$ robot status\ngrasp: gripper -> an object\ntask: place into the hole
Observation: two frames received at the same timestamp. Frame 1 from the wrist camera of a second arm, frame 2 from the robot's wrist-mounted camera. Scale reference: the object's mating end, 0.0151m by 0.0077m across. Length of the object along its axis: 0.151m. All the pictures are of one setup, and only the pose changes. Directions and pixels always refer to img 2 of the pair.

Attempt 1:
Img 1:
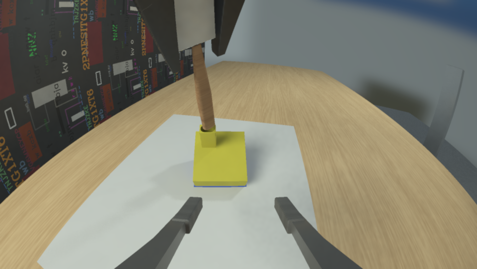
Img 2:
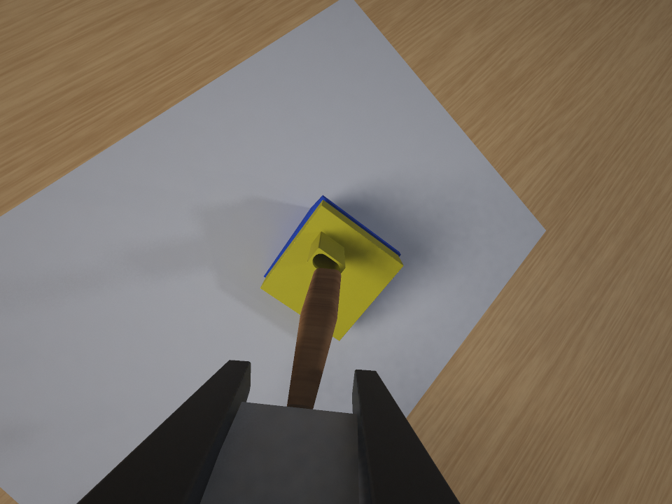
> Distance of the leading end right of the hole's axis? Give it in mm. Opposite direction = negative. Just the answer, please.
1
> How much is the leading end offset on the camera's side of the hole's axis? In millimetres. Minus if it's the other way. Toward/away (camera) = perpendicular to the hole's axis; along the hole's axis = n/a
-2
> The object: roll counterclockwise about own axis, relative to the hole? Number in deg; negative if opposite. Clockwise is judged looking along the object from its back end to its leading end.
32
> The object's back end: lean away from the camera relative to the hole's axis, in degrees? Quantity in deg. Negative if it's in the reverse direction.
-1
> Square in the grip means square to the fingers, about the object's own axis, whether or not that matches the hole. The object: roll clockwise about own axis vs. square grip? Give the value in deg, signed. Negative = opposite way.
0
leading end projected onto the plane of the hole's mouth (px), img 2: (327, 269)
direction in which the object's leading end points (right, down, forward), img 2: [0.06, -0.27, 0.96]

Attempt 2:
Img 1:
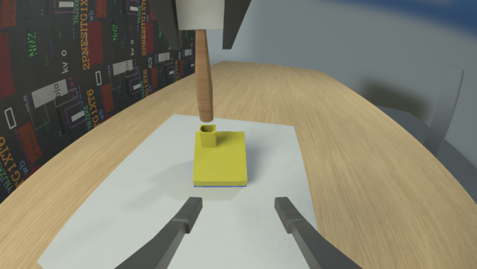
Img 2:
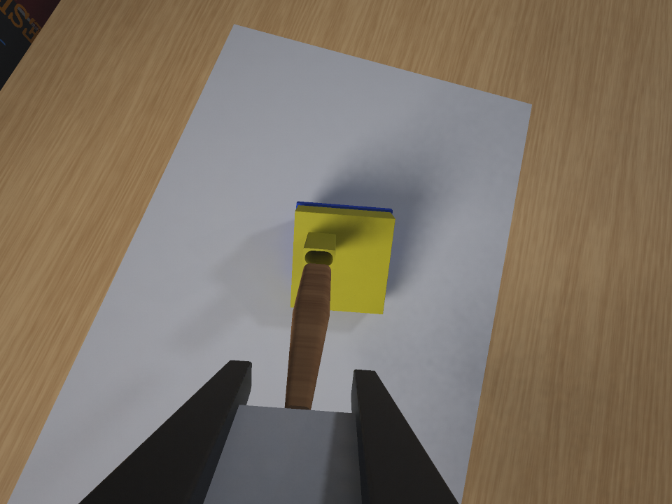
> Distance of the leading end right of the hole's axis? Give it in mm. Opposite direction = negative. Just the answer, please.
0
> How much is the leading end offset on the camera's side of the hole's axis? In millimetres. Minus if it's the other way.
0
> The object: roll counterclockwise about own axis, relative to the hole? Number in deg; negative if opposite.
0
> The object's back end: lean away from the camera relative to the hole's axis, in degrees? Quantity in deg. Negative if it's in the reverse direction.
0
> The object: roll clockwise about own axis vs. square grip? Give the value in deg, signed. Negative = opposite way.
0
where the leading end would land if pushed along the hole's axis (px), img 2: (318, 258)
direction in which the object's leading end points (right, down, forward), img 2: [0.02, -0.29, 0.96]

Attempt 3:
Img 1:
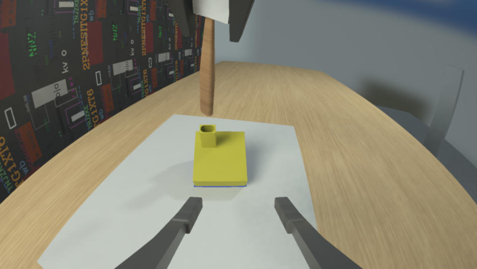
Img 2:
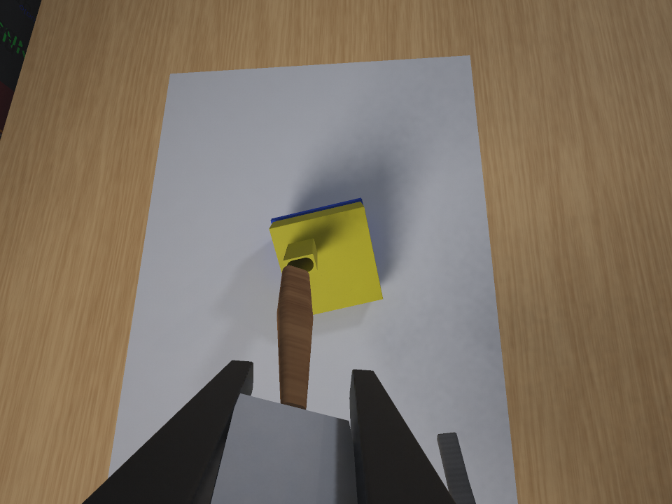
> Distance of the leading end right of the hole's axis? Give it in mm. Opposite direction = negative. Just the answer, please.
-2
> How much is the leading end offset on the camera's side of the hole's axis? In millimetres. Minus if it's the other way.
4
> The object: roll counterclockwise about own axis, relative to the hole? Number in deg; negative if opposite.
-33
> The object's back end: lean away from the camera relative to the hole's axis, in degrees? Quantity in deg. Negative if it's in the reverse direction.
-1
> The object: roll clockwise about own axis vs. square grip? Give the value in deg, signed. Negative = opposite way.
16
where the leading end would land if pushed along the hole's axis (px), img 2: (298, 259)
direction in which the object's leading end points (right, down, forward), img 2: [-0.08, -0.27, 0.96]
